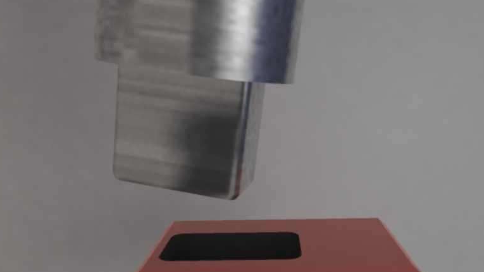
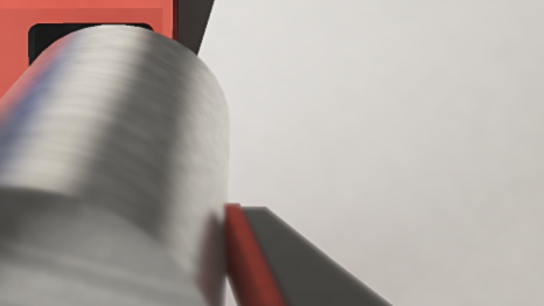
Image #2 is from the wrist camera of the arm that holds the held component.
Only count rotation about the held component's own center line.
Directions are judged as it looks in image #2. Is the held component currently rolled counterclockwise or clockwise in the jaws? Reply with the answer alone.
Clockwise
